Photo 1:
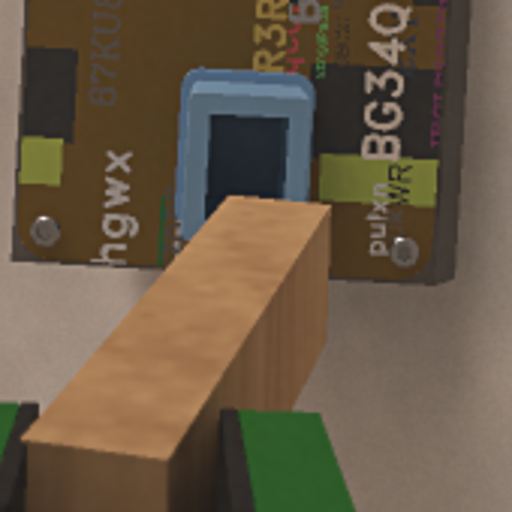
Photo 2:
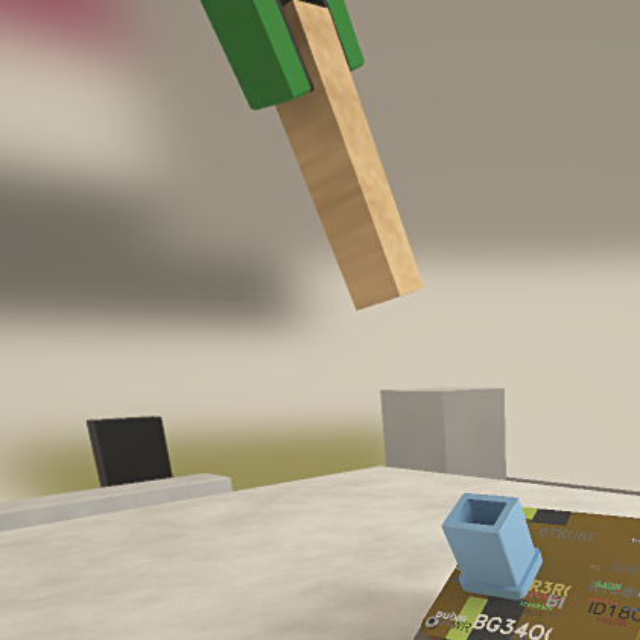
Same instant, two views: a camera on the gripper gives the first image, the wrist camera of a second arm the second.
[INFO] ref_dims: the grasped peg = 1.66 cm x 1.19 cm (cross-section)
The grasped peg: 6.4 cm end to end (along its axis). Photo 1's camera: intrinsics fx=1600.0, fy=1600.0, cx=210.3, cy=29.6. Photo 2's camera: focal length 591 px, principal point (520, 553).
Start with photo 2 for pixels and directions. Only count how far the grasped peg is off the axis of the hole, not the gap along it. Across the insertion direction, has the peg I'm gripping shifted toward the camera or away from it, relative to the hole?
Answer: It has shifted toward the camera.
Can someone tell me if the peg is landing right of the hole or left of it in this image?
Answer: It's landing left of it.
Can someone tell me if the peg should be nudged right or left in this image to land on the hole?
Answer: It should be nudged right.
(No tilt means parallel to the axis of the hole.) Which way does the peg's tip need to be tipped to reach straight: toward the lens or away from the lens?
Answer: Away from the lens, by 18°.
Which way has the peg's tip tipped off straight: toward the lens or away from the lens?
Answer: Toward the lens, by 18°.
